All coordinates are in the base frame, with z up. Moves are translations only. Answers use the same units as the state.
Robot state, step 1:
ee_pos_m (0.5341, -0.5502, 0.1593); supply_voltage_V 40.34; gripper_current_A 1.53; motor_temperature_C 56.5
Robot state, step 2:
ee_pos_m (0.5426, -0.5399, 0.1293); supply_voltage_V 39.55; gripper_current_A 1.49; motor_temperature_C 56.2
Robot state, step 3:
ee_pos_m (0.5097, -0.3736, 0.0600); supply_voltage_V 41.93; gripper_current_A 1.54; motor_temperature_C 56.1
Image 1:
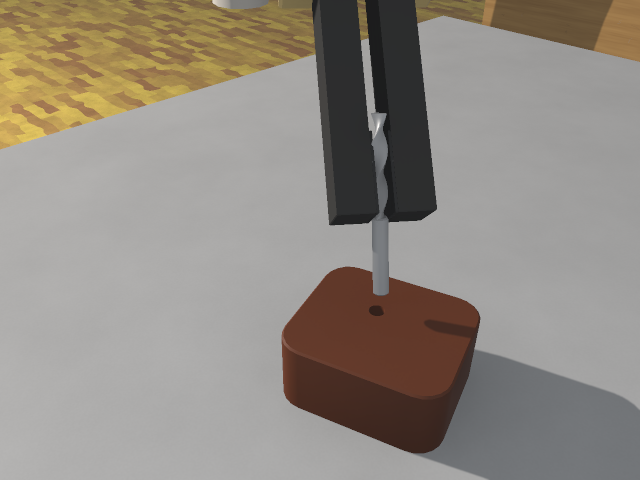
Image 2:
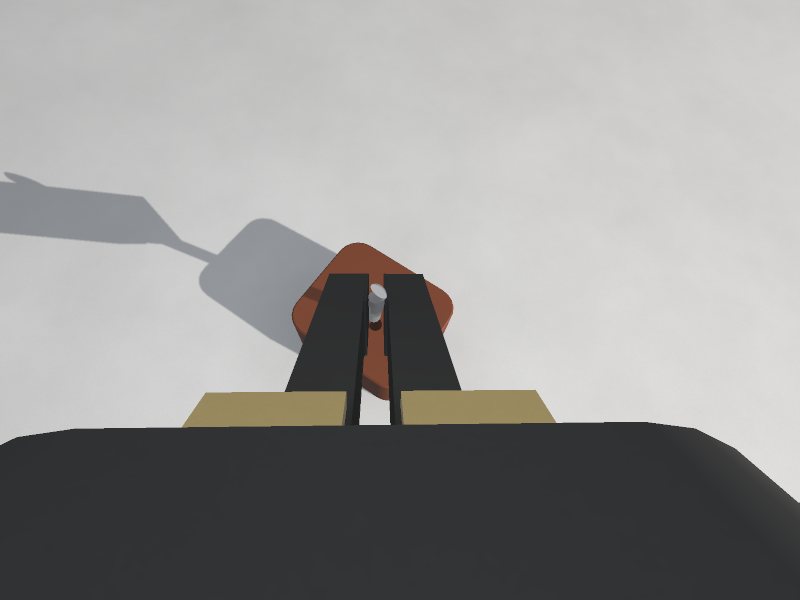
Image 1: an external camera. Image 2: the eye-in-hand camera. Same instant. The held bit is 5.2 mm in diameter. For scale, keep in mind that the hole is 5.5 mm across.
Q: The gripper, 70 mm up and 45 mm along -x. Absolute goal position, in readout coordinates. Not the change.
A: (0.4647, -0.3736, 0.1300)

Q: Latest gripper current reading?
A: 1.54 A

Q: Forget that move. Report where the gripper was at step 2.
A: (0.5426, -0.5399, 0.1293)
